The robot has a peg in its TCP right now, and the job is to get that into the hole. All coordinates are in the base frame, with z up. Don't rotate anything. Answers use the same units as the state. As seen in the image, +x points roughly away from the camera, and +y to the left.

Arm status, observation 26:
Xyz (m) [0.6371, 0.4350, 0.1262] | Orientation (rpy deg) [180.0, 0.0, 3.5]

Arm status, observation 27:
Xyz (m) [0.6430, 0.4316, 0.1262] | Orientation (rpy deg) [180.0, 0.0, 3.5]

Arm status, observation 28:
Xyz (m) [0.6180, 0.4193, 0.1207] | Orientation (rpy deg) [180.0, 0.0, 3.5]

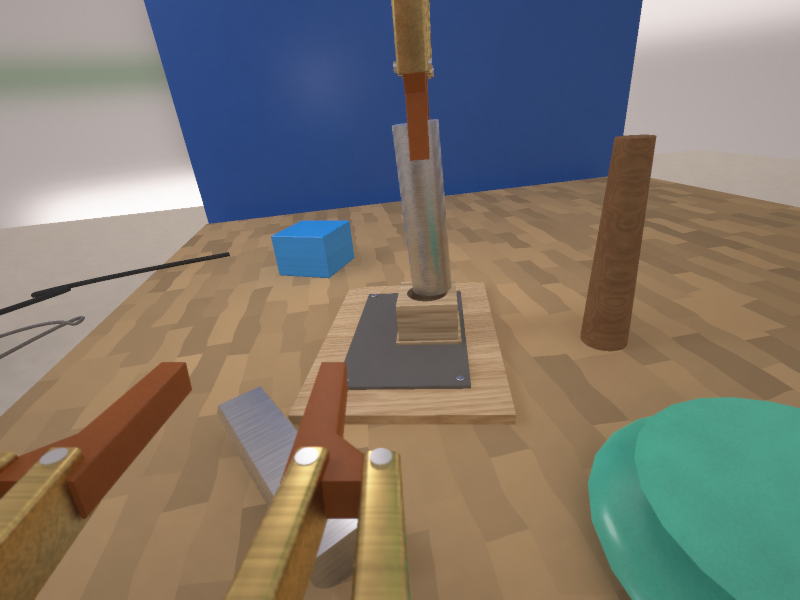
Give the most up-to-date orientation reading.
[180.0, 0.0, 3.5]

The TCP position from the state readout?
[0.6180, 0.4193, 0.1207]

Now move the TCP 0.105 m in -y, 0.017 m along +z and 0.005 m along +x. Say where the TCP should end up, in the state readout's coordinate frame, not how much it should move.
[0.6230, 0.3143, 0.1377]
